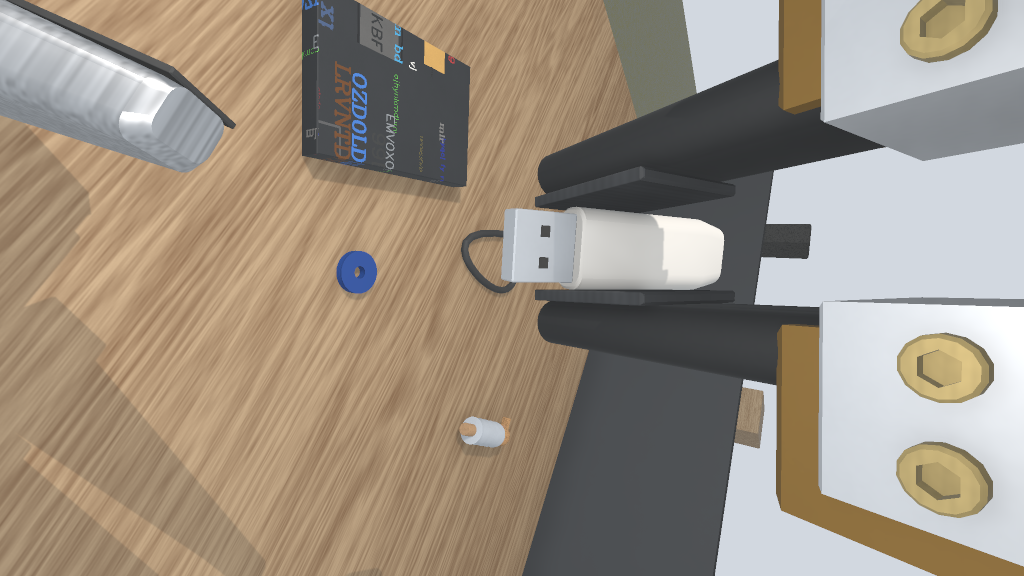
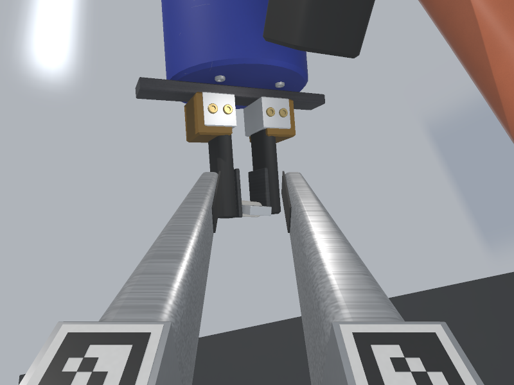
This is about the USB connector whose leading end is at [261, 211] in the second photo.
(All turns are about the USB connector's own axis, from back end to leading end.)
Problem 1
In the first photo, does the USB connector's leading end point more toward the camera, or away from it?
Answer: Toward
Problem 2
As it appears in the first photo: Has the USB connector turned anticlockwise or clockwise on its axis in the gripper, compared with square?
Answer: Clockwise
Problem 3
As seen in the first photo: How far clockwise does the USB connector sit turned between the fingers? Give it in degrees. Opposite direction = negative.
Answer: 6
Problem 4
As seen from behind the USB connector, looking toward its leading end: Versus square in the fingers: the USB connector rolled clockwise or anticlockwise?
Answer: Anticlockwise
